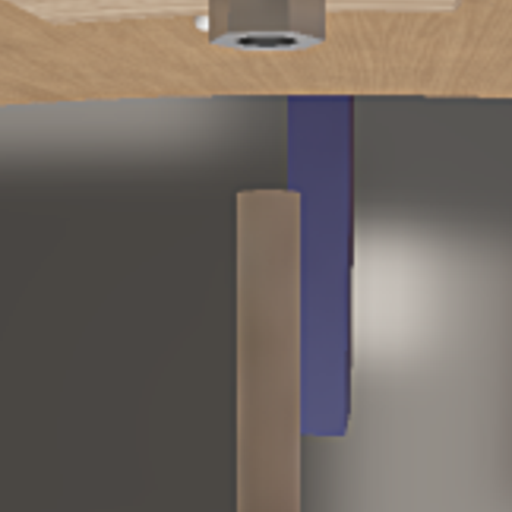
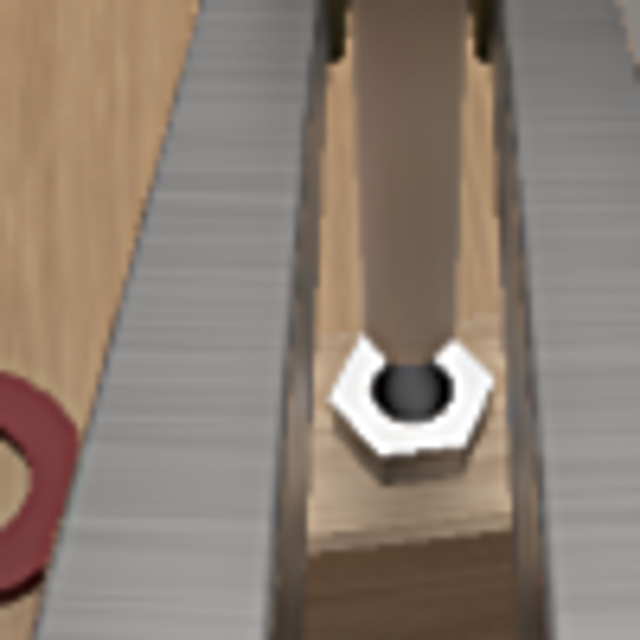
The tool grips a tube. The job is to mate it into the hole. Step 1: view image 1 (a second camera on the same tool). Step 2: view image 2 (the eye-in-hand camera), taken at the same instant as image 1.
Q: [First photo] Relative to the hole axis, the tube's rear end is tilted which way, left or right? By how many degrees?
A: 0 degrees
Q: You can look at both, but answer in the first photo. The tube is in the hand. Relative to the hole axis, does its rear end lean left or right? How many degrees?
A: 0 degrees
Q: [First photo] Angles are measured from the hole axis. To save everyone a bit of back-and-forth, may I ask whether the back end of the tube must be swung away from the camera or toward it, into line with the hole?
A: Away
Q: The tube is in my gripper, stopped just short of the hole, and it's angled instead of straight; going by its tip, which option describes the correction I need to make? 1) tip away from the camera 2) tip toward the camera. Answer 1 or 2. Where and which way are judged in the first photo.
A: 2
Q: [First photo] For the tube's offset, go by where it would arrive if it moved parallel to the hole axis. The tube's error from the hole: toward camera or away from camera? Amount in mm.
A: Toward camera, 7 mm.
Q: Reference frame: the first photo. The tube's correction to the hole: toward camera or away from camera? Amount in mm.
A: Away from camera, 7 mm.
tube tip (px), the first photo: (268, 194)
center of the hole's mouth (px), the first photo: (266, 41)
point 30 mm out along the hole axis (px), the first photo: (265, 225)
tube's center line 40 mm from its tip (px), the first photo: (268, 454)
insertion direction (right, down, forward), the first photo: [0.00, -0.98, -0.21]
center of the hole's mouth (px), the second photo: (412, 389)
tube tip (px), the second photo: (409, 324)
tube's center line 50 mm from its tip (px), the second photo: (409, 52)
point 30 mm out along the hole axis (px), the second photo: (413, 241)
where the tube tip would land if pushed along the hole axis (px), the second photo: (408, 444)
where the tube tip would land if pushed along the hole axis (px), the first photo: (269, 32)
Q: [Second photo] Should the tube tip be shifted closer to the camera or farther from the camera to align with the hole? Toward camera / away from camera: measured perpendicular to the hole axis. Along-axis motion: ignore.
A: farther
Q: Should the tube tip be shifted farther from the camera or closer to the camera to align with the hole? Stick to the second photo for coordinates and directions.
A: farther
